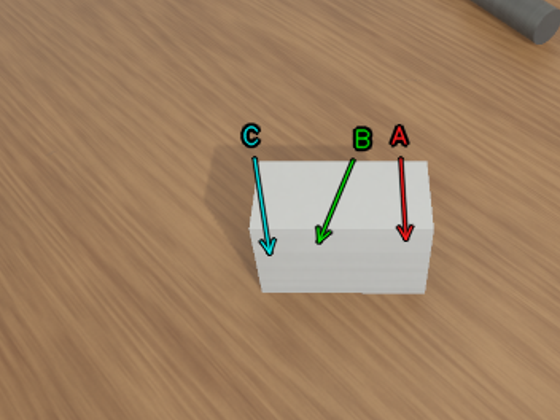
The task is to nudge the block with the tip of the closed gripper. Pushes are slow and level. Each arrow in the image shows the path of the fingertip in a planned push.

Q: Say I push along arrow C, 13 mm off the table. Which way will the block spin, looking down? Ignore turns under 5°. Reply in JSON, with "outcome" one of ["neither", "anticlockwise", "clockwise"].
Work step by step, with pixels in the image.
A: The push goes from (254, 158) to (269, 253).
In the image, it goes mostly down.
The center of mass is at (343, 228). Projected to the push's height, it's at (343, 234).
The push's line passes left of the center of mass.
Pushing down, left of the center of mass, turns it counterclockwise.
Answer: {"outcome": "anticlockwise"}
